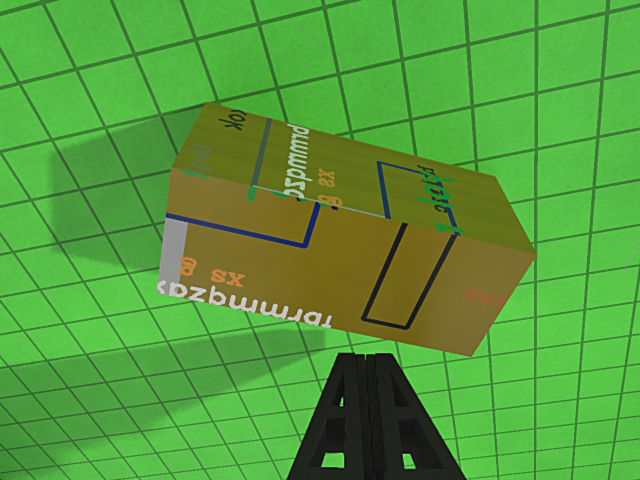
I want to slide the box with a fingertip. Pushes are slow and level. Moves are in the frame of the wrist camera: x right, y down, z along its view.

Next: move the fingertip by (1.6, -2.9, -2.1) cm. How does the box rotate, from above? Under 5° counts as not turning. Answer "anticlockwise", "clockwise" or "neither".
anticlockwise

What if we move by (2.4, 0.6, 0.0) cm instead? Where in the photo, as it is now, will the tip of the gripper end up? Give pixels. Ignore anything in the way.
(460, 387)

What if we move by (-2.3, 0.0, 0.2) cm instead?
(270, 361)

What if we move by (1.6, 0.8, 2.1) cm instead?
(414, 375)
